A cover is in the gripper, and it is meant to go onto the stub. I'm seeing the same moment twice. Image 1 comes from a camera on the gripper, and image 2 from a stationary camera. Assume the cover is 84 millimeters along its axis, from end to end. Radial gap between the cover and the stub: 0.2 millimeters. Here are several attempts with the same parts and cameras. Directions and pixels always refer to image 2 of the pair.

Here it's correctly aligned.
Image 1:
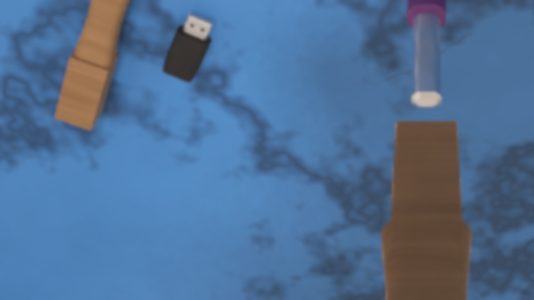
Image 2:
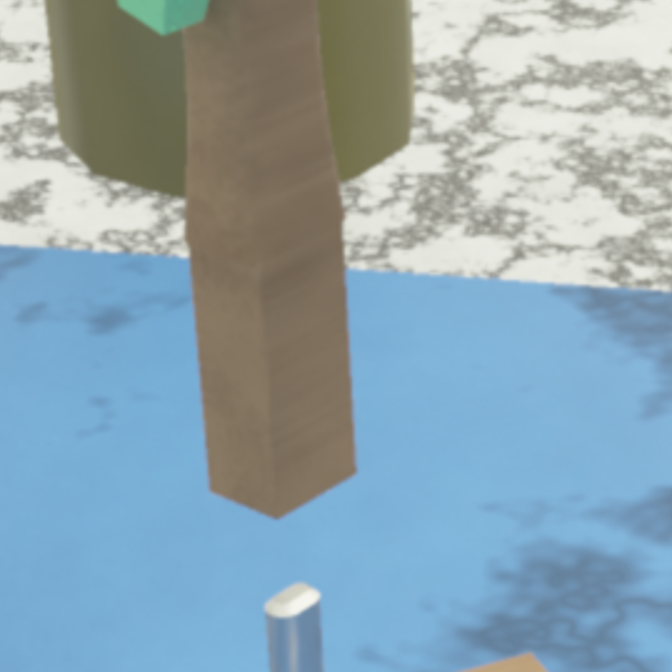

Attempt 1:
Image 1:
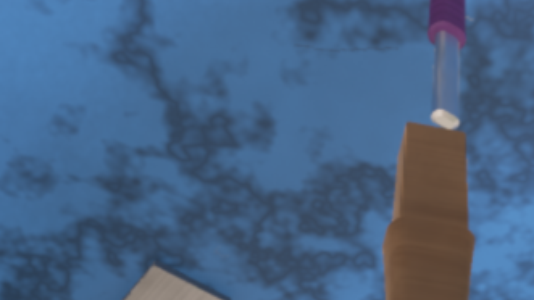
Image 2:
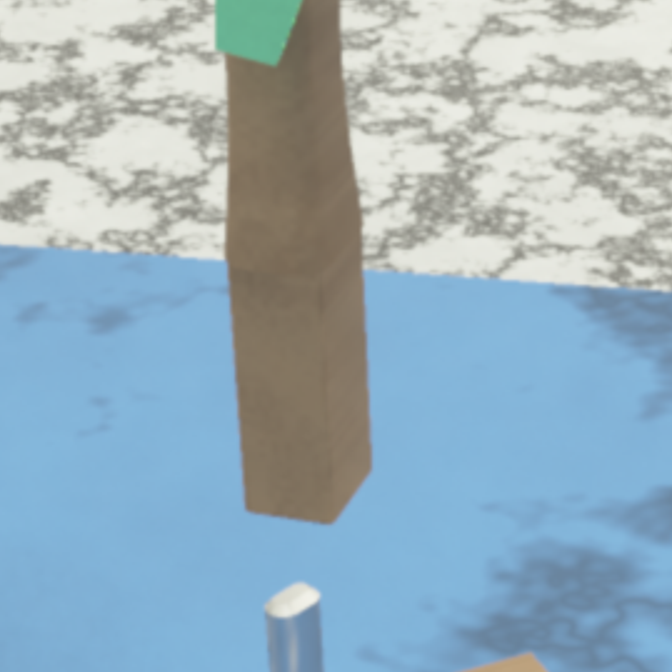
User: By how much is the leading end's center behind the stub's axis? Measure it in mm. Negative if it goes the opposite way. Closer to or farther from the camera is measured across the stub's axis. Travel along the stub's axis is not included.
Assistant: 1.8
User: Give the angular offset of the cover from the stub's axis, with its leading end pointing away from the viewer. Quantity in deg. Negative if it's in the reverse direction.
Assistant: 1
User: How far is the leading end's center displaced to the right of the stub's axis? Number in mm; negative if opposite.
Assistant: 2.1
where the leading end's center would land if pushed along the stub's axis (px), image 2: (315, 581)

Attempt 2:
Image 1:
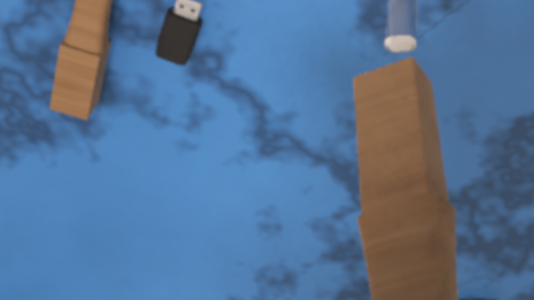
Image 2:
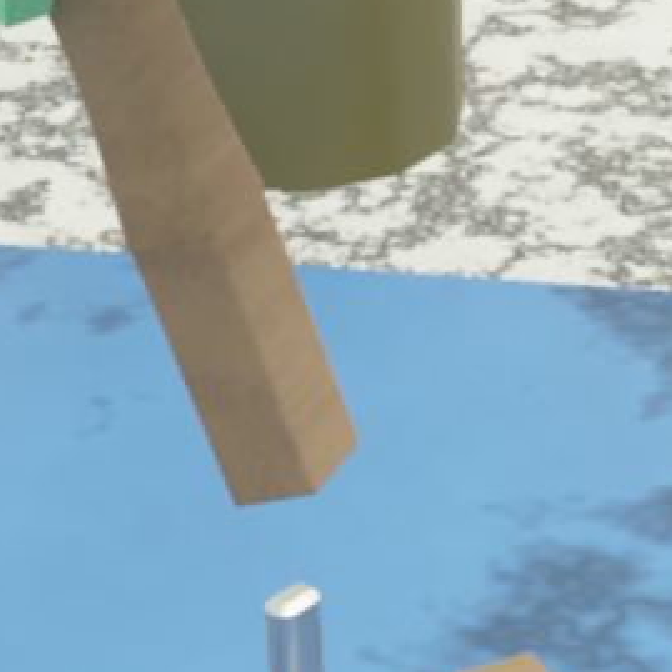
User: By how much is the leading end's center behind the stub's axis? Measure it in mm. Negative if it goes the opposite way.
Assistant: -0.3
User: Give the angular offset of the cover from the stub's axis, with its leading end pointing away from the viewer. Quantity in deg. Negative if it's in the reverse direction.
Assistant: -10
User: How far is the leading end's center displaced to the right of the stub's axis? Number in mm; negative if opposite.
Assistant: 1.3
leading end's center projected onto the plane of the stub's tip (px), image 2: (306, 594)
